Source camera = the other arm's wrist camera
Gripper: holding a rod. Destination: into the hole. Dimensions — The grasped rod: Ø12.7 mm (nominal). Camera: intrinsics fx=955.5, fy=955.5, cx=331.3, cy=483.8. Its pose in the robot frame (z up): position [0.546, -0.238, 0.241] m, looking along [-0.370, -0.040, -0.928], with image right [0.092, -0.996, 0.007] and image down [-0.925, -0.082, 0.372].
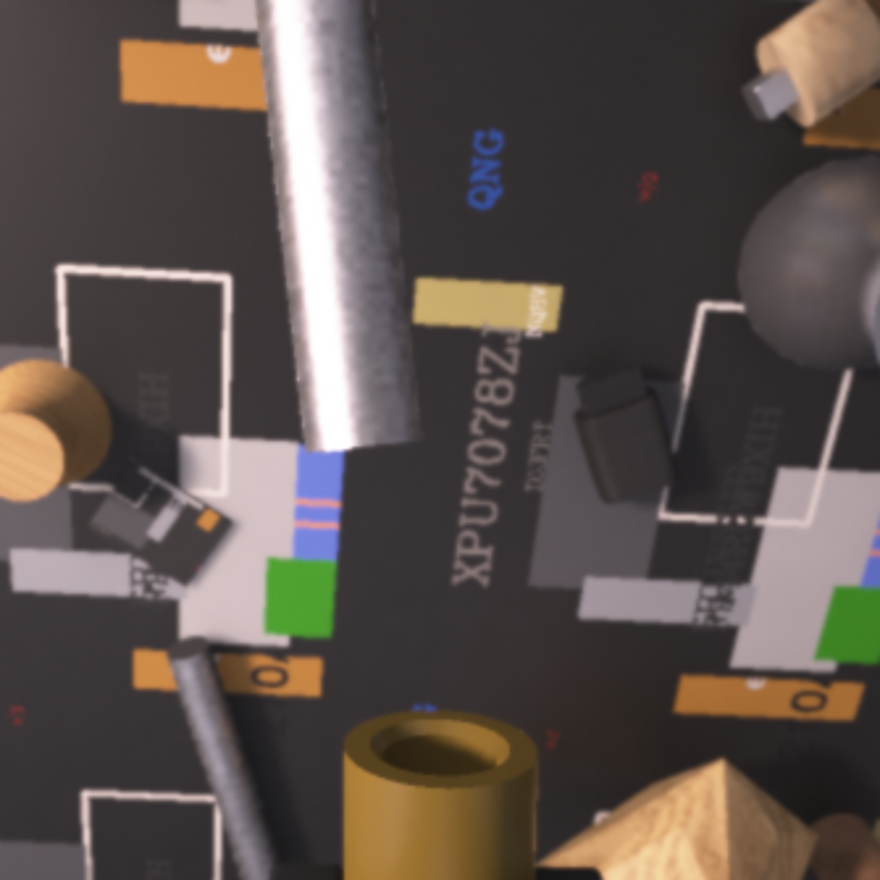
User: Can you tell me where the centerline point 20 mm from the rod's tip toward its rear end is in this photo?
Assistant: [343, 261]
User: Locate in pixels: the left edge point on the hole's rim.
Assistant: [382, 744]
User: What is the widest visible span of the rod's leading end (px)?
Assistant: 117
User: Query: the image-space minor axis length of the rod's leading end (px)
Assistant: 2
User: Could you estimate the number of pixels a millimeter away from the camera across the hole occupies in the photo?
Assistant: 3.5
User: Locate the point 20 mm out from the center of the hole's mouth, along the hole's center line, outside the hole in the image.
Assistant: [441, 574]
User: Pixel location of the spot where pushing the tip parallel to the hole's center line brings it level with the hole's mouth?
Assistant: [363, 751]
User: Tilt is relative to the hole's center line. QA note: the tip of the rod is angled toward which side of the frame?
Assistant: Right
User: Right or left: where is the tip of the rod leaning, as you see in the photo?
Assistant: right
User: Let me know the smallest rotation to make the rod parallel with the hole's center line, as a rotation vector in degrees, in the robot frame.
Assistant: [-1, -6, -6]
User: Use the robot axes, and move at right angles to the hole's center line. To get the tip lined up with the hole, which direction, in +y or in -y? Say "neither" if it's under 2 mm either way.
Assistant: -y
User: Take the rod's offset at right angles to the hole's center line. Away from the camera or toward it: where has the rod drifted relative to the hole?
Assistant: Toward it
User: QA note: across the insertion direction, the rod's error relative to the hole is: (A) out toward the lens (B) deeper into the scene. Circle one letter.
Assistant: A
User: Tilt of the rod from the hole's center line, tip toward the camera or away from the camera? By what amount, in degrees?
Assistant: 6° toward
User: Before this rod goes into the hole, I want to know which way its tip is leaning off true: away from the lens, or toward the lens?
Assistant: Toward the lens
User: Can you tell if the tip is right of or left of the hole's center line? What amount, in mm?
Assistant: 8.6 mm left
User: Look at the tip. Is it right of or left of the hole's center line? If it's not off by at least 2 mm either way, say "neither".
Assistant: left
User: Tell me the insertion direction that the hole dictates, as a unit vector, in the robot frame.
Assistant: [-0.97, -0.09, 0.24]
